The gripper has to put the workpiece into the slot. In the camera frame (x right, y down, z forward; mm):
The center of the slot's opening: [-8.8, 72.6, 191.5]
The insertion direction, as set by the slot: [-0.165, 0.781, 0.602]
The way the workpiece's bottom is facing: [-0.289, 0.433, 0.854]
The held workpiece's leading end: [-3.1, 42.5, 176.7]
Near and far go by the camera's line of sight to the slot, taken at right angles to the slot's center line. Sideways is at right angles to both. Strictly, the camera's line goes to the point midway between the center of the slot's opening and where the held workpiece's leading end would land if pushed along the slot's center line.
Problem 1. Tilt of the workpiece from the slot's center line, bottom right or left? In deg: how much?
12 degrees left

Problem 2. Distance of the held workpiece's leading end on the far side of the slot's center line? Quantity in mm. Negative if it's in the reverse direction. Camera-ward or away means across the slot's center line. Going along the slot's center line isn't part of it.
6.6

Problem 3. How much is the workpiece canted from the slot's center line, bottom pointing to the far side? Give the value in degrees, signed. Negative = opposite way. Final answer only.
23
